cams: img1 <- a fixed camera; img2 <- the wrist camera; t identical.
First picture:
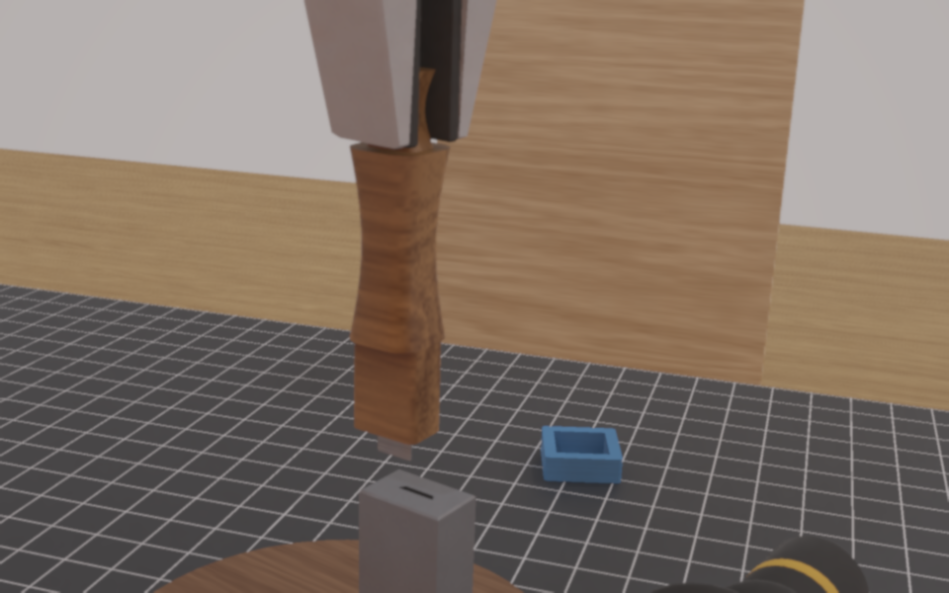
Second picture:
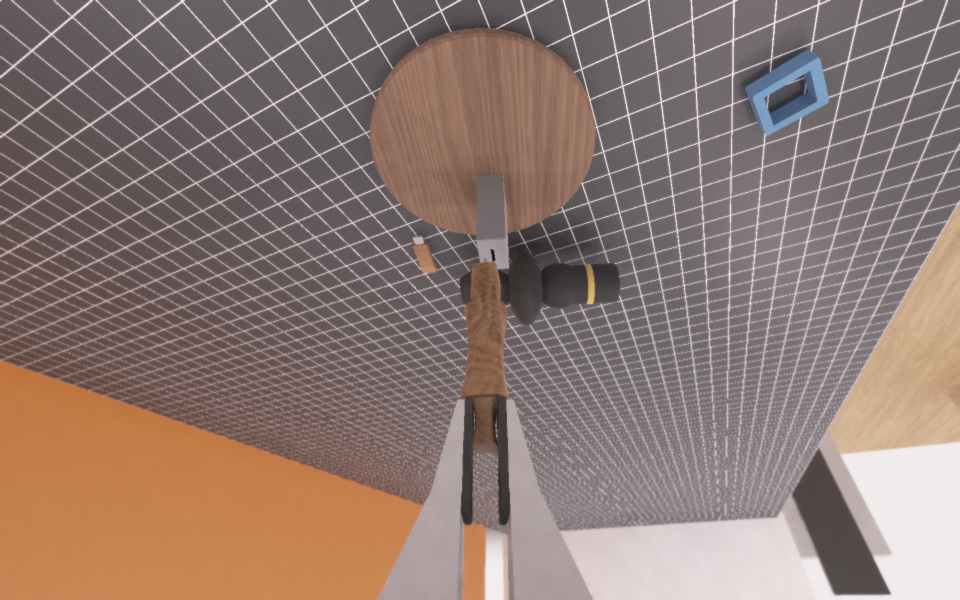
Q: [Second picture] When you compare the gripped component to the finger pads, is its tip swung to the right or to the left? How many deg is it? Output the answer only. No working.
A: 0°
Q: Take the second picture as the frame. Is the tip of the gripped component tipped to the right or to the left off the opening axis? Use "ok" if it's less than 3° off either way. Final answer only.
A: ok
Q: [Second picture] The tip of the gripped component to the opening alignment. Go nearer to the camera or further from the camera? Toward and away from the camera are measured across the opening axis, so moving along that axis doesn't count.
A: Further
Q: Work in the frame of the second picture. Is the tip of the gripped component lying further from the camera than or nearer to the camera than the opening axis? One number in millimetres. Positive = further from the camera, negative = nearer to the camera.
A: -3
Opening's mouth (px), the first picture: (417, 492)
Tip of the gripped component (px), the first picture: (396, 455)
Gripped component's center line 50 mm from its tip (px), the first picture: (399, 183)
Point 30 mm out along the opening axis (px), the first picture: (420, 337)
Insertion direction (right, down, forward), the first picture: [-0.03, 0.96, 0.29]
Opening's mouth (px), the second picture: (493, 255)
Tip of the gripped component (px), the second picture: (486, 264)
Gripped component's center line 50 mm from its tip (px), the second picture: (485, 384)
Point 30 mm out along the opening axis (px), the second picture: (493, 317)
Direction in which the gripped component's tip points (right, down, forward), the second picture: [0.01, -0.79, 0.62]
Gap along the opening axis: 7 mm
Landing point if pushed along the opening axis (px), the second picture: (486, 250)
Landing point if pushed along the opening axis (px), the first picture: (395, 491)
